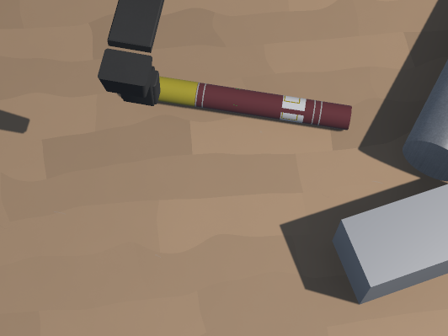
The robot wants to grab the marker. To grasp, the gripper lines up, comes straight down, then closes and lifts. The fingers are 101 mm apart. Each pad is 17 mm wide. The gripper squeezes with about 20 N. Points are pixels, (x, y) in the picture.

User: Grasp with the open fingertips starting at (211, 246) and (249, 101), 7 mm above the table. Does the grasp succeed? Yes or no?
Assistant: No
